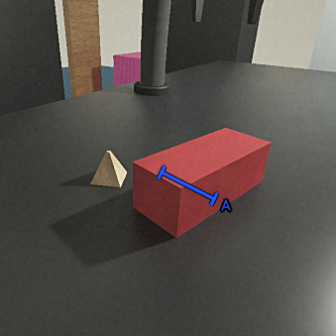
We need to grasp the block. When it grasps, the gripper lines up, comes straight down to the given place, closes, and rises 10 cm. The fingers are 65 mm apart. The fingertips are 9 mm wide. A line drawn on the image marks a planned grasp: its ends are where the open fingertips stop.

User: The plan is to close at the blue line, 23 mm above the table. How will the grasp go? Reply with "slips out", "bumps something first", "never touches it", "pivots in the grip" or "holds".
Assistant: holds
